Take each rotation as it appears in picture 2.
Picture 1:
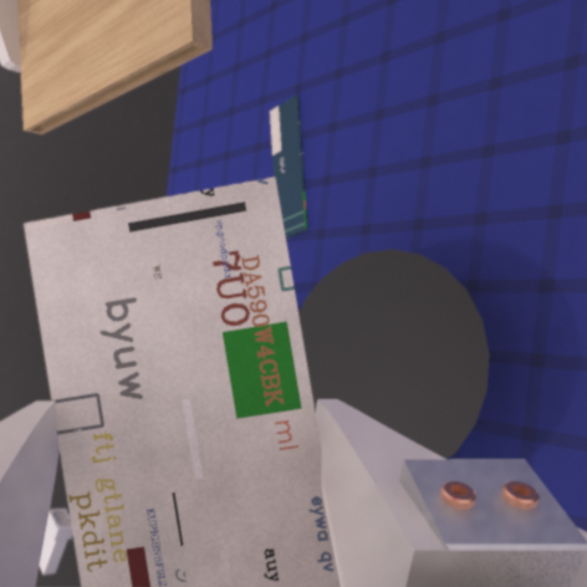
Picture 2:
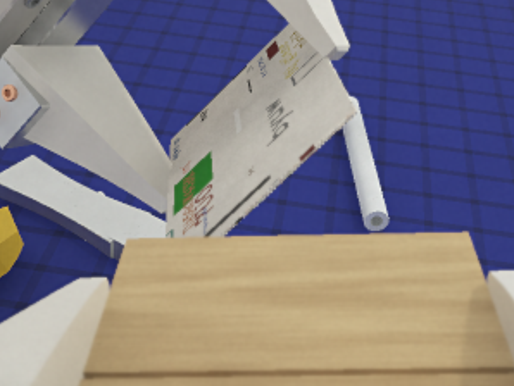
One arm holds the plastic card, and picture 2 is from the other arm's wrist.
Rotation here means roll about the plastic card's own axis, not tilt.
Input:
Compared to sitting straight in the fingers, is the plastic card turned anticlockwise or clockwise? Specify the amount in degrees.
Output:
clockwise, 3°

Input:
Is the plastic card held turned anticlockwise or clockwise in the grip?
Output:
clockwise
